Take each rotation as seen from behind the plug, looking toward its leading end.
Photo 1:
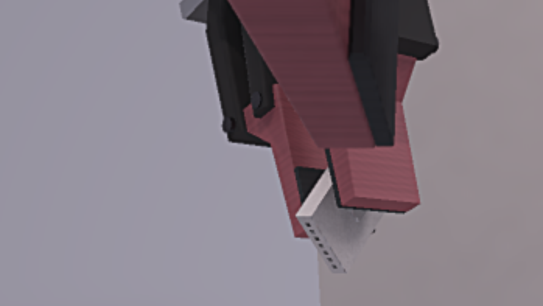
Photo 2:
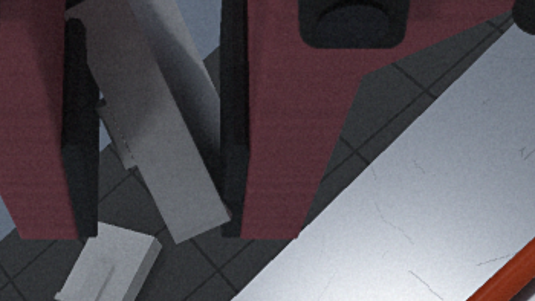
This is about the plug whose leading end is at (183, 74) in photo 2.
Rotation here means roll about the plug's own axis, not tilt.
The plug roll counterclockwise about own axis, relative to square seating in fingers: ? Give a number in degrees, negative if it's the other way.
+26
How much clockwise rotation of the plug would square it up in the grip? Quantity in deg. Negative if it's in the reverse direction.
+26
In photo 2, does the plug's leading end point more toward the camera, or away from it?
Away
